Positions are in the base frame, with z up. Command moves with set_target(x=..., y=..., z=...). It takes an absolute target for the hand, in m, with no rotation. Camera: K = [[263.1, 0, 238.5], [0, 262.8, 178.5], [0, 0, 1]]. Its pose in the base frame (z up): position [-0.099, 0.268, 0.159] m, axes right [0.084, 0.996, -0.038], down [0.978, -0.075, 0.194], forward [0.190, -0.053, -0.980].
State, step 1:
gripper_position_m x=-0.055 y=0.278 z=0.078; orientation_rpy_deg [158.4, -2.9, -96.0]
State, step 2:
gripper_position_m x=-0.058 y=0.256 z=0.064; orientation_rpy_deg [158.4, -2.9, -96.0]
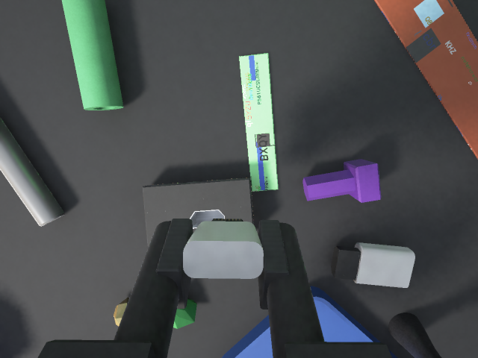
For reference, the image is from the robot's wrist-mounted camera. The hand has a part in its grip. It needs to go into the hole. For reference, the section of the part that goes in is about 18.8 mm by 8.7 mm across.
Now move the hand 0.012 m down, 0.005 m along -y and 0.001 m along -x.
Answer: set_target(x=-0.059, y=0.251, z=0.052)
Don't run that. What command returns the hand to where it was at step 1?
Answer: set_target(x=-0.055, y=0.278, z=0.078)
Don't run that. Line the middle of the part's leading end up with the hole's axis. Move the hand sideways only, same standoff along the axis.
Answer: set_target(x=-0.058, y=0.242, z=0.064)
